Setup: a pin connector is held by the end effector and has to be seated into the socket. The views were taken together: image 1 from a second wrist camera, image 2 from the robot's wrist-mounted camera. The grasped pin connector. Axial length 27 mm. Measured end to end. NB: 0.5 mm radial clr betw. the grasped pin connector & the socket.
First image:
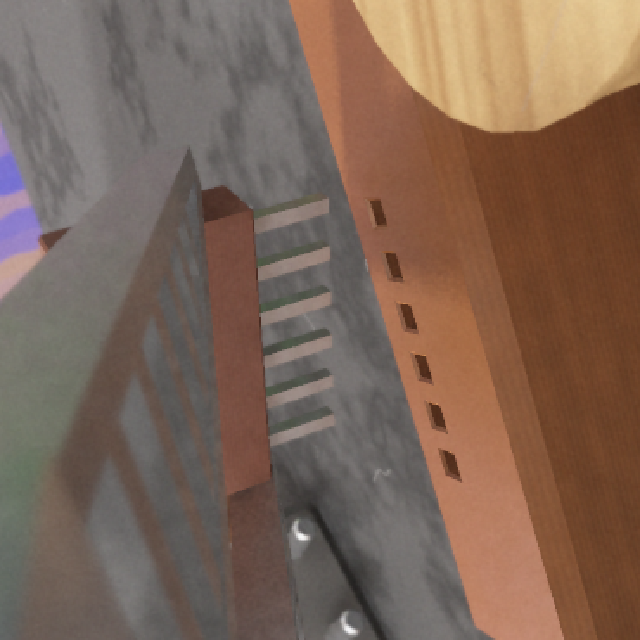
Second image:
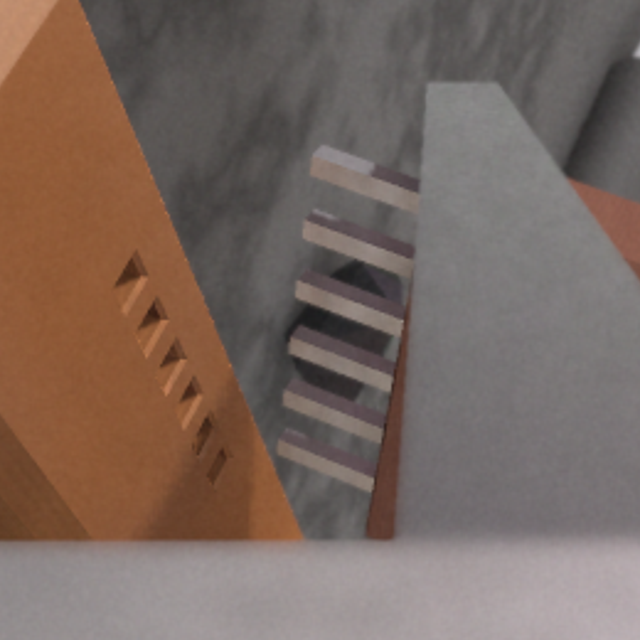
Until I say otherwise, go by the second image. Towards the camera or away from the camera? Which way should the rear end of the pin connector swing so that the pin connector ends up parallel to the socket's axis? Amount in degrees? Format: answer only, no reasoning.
towards, 4 degrees
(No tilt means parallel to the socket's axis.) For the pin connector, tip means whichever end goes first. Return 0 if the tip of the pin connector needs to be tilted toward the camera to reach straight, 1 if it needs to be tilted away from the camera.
1
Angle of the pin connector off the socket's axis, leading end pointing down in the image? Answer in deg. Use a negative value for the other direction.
-3
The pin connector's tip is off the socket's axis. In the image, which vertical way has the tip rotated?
Up
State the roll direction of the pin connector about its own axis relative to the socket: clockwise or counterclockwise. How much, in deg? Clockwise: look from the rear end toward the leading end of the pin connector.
clockwise, 24 degrees
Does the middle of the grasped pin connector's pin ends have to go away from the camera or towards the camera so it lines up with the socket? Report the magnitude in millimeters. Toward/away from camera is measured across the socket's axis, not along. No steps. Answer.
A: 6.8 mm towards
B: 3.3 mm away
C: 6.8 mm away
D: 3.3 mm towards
A
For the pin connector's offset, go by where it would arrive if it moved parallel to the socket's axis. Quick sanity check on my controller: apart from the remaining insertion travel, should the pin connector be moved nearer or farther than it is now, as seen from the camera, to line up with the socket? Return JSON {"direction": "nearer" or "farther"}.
{"direction": "nearer"}
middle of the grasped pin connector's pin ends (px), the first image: (328, 316)
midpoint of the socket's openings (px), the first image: (414, 343)
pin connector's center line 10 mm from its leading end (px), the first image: (238, 344)
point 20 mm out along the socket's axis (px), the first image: (223, 424)
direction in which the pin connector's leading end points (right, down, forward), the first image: [0.92, -0.29, 0.25]
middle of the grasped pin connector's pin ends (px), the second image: (297, 311)
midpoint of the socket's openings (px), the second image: (180, 385)
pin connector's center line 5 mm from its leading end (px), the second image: (361, 336)
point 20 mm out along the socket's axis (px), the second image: (457, 482)
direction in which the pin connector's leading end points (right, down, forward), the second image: [-0.91, -0.36, 0.20]
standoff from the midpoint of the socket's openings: 3.6 mm
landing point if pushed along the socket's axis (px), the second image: (251, 296)
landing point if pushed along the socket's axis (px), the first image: (359, 303)
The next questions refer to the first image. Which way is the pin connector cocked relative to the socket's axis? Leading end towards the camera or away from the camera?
away
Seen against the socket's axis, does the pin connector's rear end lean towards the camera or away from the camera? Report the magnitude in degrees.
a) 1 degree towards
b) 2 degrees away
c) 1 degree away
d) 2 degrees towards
d
